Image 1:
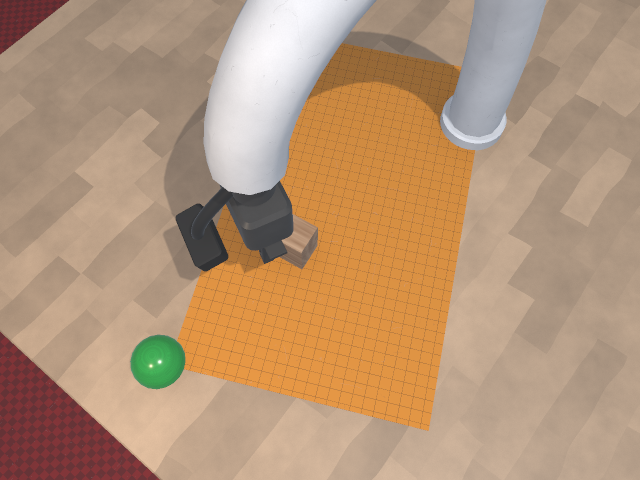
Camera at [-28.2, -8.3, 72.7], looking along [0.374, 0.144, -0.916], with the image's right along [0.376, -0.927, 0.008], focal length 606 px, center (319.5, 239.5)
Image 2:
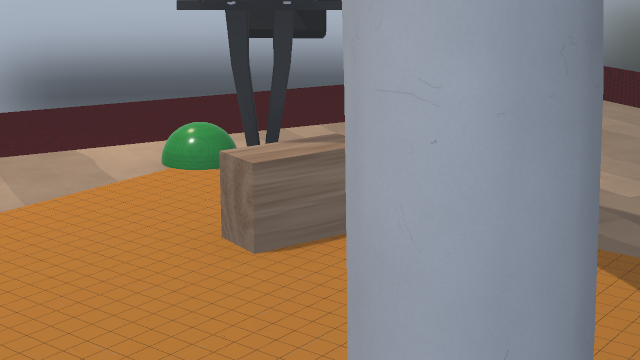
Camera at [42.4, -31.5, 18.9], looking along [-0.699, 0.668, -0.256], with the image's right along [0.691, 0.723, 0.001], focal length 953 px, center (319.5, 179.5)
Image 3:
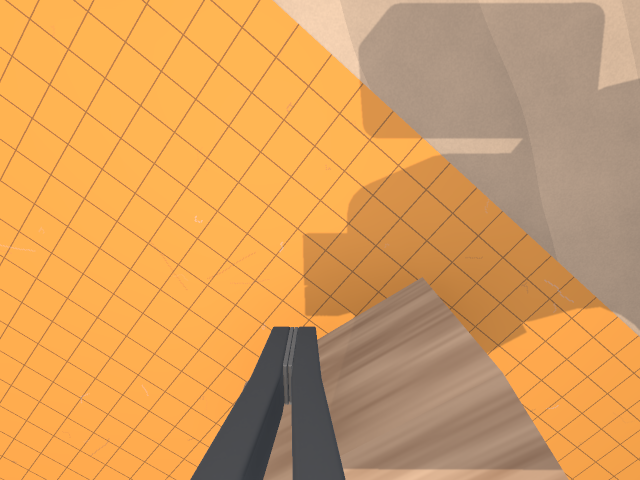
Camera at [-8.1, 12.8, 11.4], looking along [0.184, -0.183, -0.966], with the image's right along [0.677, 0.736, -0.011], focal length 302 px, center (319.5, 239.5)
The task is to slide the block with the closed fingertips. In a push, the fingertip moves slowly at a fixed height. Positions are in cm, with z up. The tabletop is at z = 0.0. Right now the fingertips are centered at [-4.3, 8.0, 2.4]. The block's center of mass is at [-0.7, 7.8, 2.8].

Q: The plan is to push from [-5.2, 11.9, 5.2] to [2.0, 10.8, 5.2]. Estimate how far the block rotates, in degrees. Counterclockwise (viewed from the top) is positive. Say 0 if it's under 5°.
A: -47
